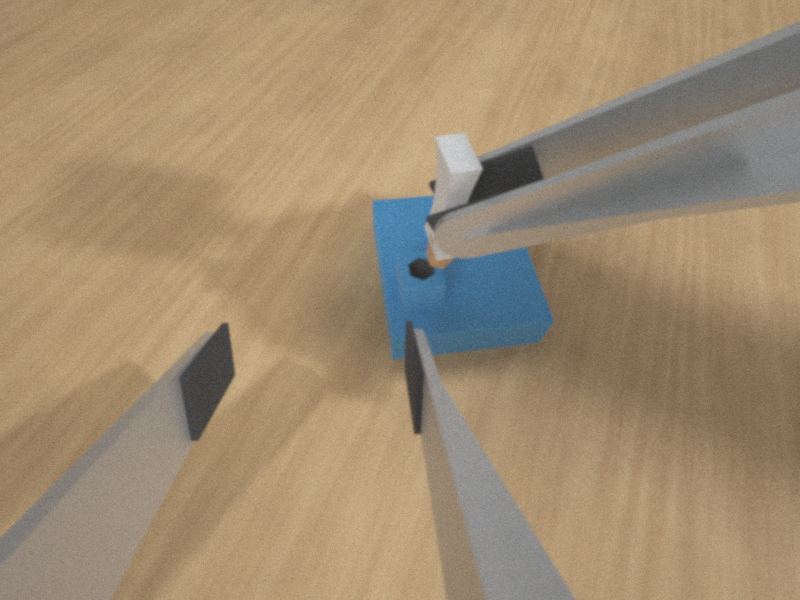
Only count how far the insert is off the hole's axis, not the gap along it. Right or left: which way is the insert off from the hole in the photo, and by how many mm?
Right, 6.0 mm
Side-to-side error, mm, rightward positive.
6.0 mm
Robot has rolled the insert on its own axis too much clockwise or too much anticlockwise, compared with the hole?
anticlockwise
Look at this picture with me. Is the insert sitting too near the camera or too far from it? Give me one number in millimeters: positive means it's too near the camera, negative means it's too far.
-1.9 mm
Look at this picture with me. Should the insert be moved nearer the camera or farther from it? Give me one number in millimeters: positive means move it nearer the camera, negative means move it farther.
+1.9 mm
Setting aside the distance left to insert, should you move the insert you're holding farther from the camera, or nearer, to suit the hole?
Nearer
